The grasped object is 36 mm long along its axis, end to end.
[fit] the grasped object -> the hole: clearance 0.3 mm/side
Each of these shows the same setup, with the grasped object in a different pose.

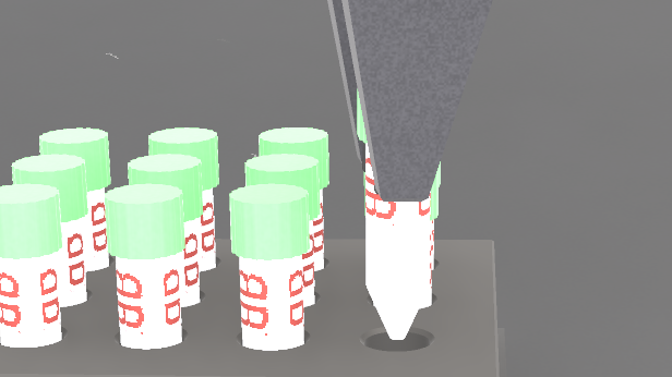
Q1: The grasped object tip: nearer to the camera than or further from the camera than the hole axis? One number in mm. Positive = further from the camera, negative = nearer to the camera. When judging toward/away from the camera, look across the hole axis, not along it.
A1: 0.0
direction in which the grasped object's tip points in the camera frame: [0.02, 0.92, 0.38]
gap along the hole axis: 0.2 mm

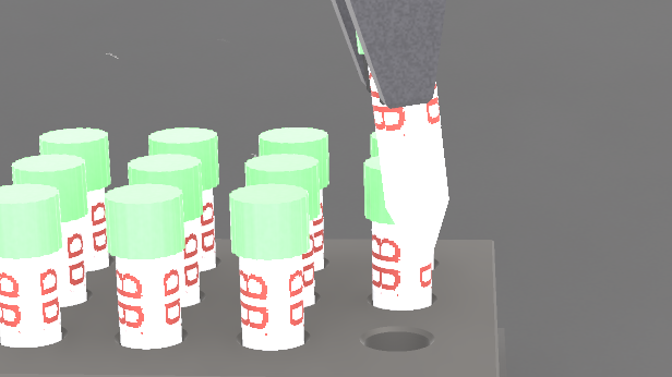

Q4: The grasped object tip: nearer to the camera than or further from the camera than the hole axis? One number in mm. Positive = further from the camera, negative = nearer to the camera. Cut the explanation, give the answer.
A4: +0.5
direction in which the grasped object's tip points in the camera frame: [0.14, 0.95, 0.27]
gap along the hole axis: 11.4 mm

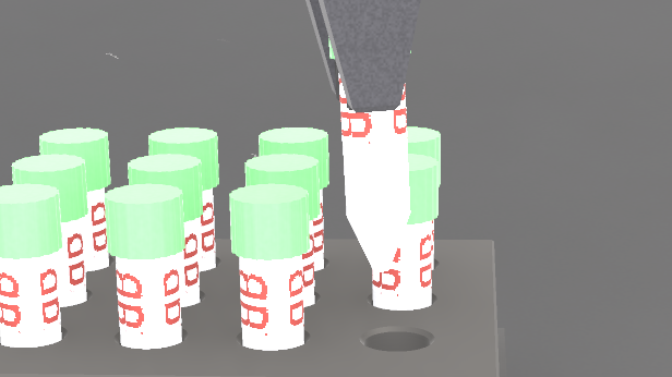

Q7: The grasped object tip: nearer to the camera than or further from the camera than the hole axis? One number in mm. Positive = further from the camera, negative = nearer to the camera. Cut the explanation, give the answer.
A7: -2.0
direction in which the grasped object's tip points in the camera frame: [0.06, 0.97, 0.23]
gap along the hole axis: 10.5 mm

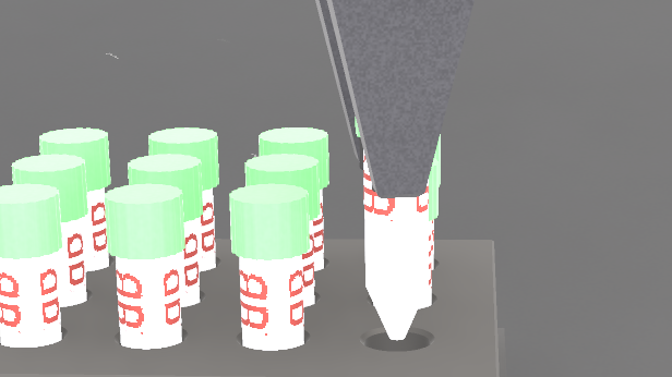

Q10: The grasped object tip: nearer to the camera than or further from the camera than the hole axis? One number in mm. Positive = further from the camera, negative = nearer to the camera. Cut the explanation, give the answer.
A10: 0.0
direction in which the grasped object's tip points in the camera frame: [0.03, 0.95, 0.32]
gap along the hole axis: 0.1 mm
